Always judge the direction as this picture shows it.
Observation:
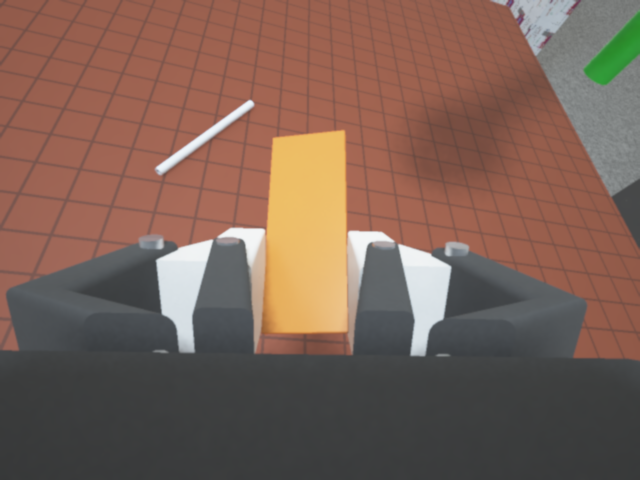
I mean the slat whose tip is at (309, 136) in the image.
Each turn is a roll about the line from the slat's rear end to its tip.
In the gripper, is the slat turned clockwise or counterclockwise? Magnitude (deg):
Counterclockwise, 13°
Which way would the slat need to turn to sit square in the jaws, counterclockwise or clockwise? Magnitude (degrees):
Clockwise, 13°
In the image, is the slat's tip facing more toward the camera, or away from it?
Away
